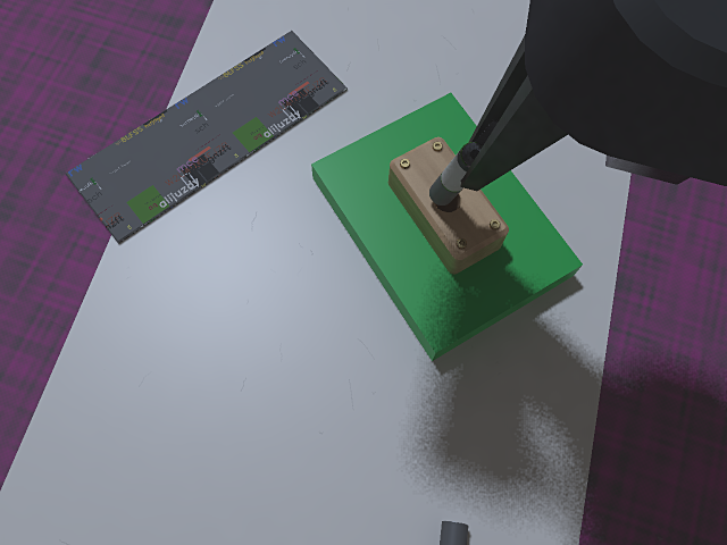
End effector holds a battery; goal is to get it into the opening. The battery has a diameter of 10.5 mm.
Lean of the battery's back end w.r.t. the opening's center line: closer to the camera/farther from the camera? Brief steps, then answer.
Leading end at [441, 193]
30 mm back along its center line: [462, 168]
If it were straight, that would be at [450, 157]
The difference has a component of 7.3 px closer to the camera
At about 2.3 px/mm, that's 7.3 / 2.3 = 3.2 mm
Its back end leans asin(3.2 / 30) = 6° that way, so its leading end points farther from the camera
Answer: Closer

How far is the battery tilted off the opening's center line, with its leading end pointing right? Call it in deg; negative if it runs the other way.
-11
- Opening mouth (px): [447, 199]
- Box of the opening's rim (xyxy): [434, 187, 460, 211]
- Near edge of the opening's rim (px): [444, 211]
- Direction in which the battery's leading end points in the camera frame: [-0.18, 0.21, 0.96]
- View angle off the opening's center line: 28°
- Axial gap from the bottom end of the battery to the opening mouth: 4.8 mm
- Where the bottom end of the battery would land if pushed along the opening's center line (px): [439, 199]
